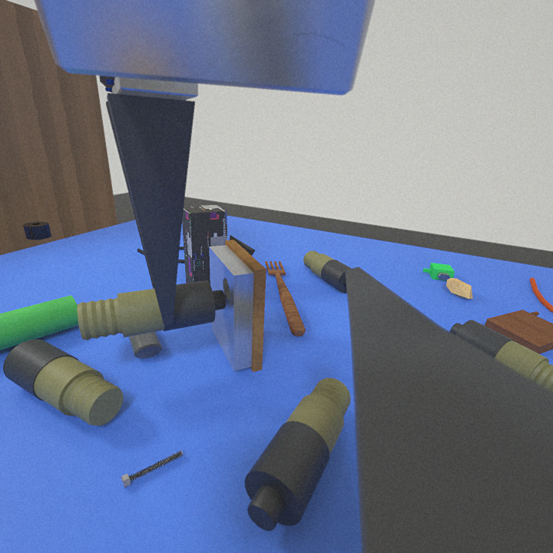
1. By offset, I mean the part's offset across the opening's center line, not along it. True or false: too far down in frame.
True
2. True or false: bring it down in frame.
False
